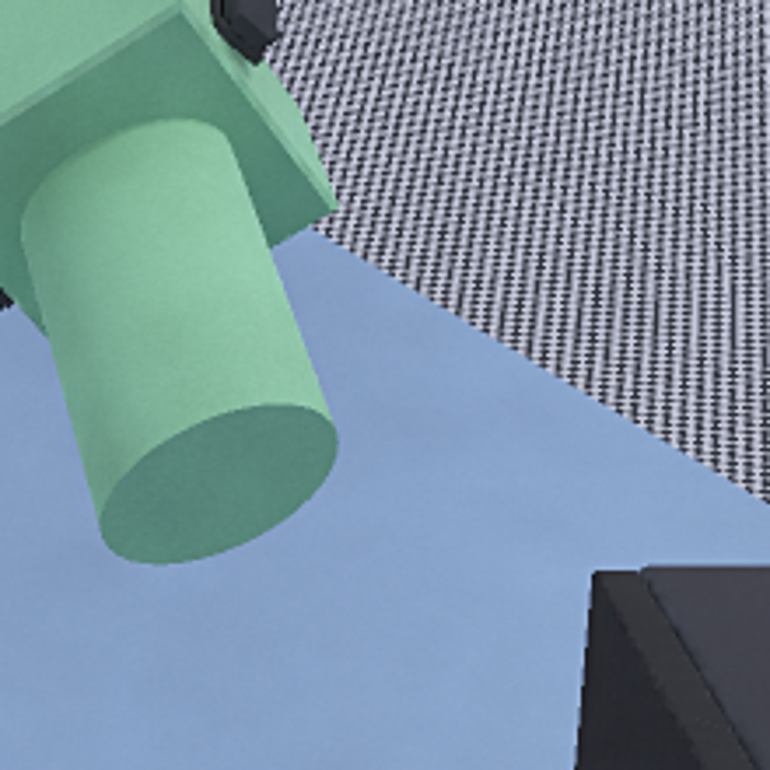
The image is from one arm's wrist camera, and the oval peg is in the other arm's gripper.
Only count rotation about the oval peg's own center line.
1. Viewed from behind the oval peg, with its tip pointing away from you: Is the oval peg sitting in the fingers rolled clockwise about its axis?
no

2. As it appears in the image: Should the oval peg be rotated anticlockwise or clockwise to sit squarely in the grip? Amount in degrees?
16° anticlockwise

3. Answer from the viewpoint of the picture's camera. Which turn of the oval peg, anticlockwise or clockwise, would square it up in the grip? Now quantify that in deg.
16° anticlockwise
